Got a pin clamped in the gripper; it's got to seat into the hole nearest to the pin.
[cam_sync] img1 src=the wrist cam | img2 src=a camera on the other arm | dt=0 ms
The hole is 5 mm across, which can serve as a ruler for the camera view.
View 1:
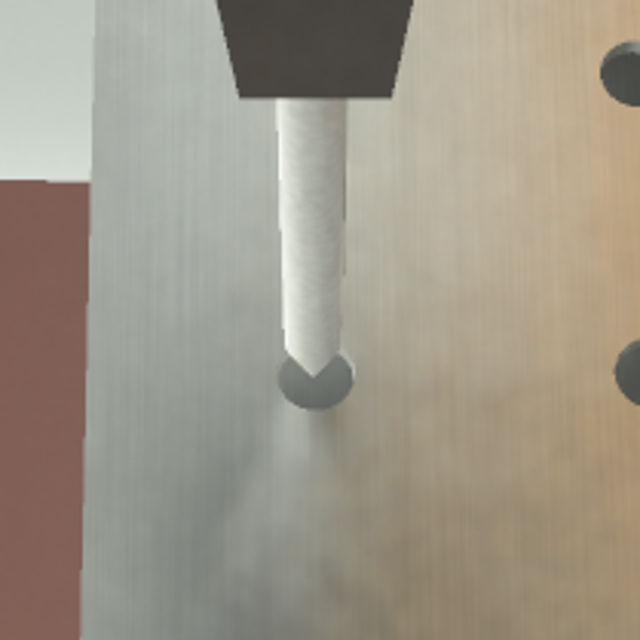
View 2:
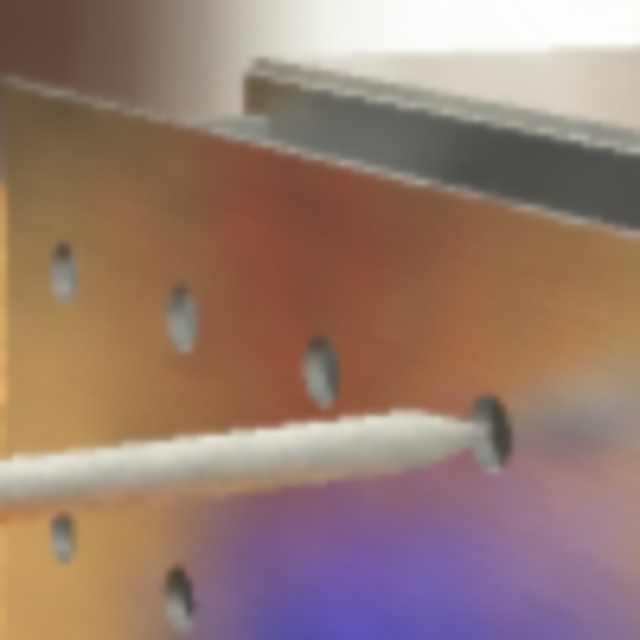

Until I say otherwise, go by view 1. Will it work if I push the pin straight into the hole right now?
Yes. It's lined up and straight, so slide it straight in.
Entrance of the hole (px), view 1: [315, 374]
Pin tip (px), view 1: [313, 372]
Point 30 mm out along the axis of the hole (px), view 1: [313, 154]
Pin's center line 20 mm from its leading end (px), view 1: [313, 234]
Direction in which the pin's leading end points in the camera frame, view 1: [-0.05, 0.30, 0.95]
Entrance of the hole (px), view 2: [490, 433]
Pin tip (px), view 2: [488, 431]
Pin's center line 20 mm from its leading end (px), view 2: [201, 467]
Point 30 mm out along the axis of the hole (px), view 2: [44, 486]
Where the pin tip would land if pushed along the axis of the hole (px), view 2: [490, 431]
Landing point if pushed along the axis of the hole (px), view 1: [313, 373]
